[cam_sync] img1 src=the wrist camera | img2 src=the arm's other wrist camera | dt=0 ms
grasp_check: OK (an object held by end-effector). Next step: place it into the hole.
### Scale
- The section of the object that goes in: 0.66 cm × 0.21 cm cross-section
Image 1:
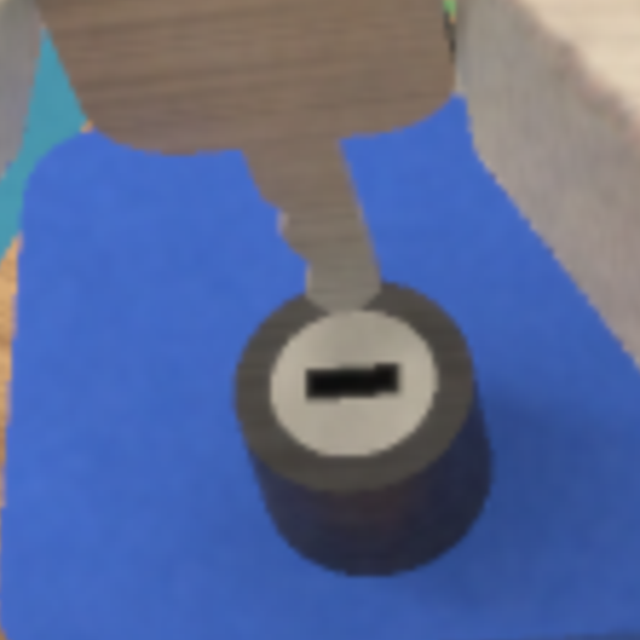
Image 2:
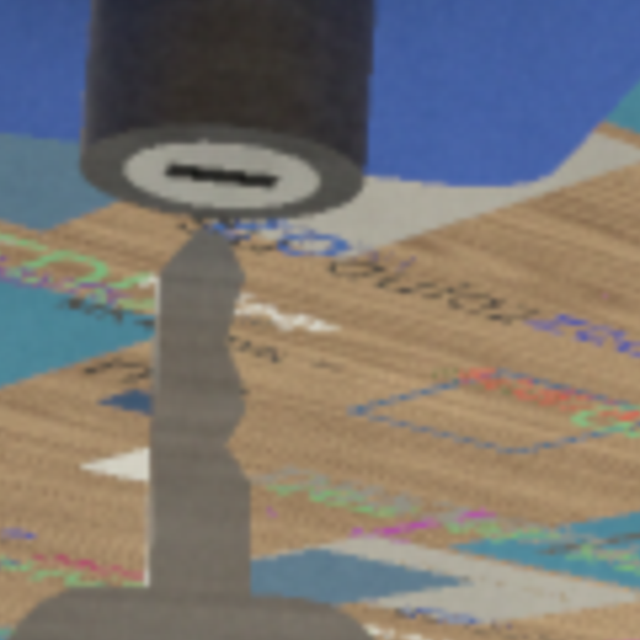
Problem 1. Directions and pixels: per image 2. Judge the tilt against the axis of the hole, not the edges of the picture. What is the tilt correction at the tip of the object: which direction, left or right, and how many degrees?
Right, 2°
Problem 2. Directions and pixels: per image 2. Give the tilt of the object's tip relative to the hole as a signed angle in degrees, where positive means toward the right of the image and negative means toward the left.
-2°
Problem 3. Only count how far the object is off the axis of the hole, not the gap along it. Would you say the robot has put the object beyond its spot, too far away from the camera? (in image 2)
Yes
